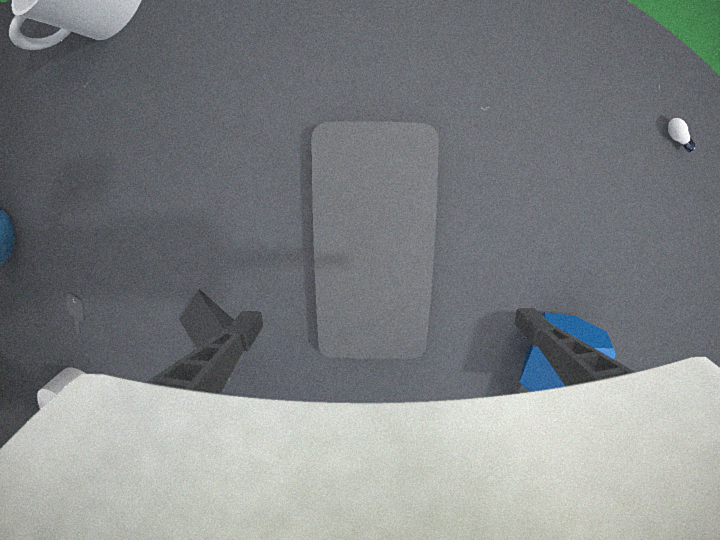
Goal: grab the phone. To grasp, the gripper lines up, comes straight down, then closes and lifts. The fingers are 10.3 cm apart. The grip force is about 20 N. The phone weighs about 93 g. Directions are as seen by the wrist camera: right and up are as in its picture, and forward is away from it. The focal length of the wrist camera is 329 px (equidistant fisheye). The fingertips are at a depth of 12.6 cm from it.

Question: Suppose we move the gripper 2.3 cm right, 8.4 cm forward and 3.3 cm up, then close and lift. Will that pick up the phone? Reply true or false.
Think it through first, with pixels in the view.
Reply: Open fingertips: (334, 249) and (489, 249)
Their height above the table: 0.5 cm
Way in: a finger hits the phone at (333, 247).
Answer: false
